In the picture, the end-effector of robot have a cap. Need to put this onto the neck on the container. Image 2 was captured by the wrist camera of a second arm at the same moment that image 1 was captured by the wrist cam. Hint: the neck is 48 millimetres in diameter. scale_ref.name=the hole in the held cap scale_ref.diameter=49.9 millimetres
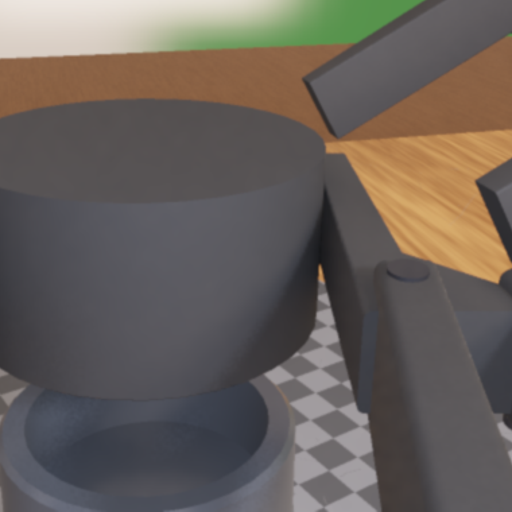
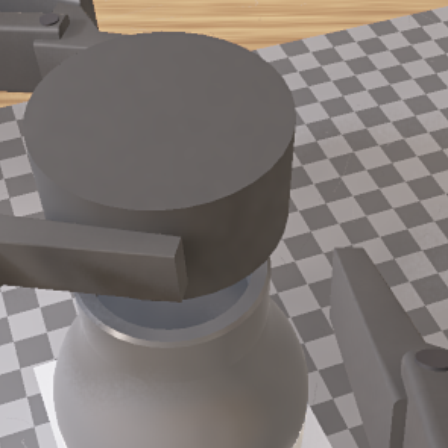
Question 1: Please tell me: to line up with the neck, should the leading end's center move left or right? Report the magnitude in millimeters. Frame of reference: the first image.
0.2 mm left

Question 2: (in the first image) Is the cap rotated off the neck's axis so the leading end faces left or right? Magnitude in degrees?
1° left

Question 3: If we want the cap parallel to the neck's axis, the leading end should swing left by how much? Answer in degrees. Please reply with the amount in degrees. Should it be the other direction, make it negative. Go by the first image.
-1
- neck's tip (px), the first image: (147, 415)
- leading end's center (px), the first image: (145, 305)
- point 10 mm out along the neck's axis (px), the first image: (146, 361)
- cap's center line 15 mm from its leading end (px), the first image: (144, 215)
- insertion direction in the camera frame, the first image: [0.00, 0.94, 0.33]
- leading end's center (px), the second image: (168, 206)
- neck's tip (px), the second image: (170, 262)
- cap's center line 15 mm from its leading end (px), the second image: (163, 156)
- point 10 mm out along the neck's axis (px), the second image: (168, 234)
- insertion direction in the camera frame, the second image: [0.01, 0.63, 0.78]
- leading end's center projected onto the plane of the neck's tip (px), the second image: (172, 263)
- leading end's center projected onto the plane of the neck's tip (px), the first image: (149, 413)

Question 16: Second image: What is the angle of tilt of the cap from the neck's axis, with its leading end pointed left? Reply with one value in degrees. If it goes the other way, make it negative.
0

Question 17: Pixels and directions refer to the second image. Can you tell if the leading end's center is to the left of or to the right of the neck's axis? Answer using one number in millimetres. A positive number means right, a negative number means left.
0.5
